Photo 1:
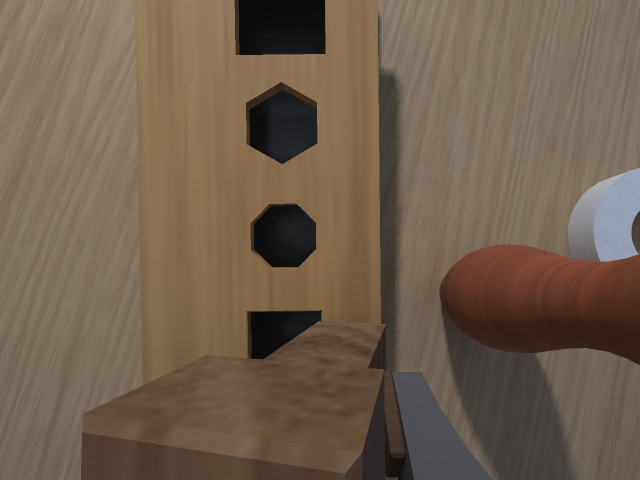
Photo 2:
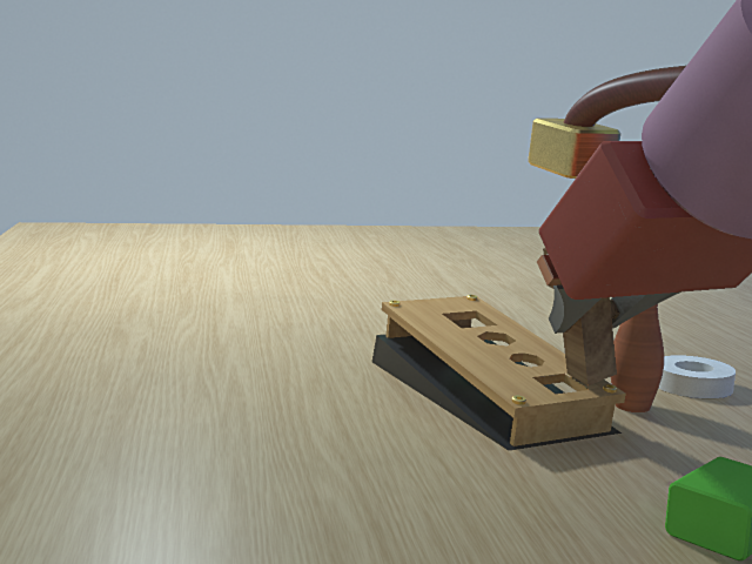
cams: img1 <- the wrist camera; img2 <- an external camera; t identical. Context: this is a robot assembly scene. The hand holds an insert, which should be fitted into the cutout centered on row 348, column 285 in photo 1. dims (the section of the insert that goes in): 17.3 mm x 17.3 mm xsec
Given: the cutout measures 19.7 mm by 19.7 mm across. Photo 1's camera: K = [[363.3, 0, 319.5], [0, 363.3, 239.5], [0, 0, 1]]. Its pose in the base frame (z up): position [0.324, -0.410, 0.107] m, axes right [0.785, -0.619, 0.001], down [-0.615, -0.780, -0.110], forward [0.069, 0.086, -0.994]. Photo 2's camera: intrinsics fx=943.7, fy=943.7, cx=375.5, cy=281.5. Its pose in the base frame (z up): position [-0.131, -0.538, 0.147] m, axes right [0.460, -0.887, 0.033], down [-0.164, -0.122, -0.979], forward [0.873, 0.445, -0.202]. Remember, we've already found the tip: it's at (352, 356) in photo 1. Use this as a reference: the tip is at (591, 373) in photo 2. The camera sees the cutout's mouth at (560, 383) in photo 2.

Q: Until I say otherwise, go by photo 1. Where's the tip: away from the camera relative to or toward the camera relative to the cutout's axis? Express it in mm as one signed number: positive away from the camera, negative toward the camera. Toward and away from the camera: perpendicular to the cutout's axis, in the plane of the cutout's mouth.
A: 0.7
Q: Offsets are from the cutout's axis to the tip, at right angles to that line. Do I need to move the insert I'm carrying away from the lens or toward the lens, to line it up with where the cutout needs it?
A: I need to move it toward the lens.
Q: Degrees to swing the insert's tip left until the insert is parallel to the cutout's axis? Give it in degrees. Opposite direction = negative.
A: 15
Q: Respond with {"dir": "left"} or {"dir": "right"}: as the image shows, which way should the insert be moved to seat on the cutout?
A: {"dir": "left"}
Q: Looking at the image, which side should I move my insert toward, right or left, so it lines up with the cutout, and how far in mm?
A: Left, 17.5 mm
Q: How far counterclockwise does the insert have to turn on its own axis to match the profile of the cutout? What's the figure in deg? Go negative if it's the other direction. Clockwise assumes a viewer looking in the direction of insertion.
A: 0
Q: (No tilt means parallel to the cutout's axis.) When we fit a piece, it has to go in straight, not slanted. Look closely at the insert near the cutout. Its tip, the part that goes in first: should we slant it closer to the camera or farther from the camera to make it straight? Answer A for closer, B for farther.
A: A
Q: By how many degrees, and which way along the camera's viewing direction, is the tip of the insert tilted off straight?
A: 3° away from the camera
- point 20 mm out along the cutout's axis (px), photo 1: (276, 378)
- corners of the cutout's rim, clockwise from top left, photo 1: (247, 312), (321, 311), (322, 384), (248, 385)
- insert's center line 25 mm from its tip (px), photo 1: (329, 392)
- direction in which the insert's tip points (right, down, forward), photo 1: [0.25, 0.04, 0.97]
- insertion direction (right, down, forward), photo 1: [0.00, -0.02, 1.00]
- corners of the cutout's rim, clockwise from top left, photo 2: (532, 377), (565, 373), (588, 389), (555, 394)
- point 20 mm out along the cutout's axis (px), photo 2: (566, 345)
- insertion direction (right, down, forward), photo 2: [-0.09, 0.95, 0.31]
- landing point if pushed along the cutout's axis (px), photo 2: (590, 380)
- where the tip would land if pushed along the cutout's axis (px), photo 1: (350, 351)
